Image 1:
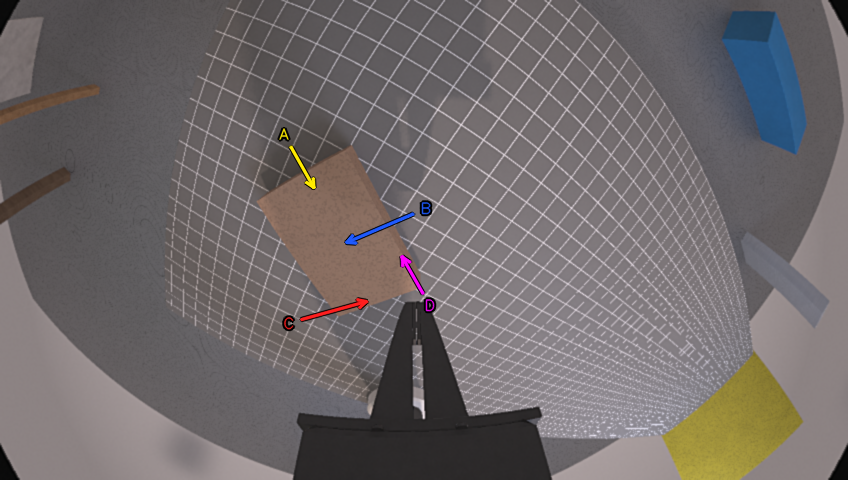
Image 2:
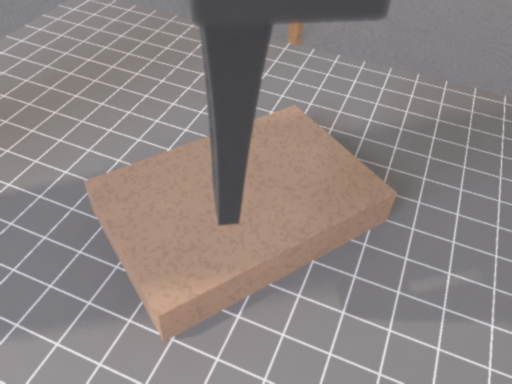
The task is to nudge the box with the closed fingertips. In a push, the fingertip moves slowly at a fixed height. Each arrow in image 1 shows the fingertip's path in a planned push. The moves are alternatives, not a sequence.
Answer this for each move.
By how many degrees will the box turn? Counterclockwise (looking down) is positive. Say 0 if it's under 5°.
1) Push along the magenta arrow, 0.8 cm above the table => 11
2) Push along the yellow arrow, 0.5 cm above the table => 0
